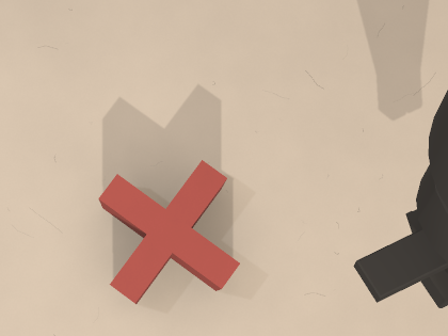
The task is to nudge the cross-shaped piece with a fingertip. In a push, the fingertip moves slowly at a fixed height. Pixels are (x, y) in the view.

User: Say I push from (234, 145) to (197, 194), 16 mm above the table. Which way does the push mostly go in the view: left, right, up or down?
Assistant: down

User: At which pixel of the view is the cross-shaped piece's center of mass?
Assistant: (168, 234)

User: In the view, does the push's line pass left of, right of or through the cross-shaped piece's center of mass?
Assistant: Through it

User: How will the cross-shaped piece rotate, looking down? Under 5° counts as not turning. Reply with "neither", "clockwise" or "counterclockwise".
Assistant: neither
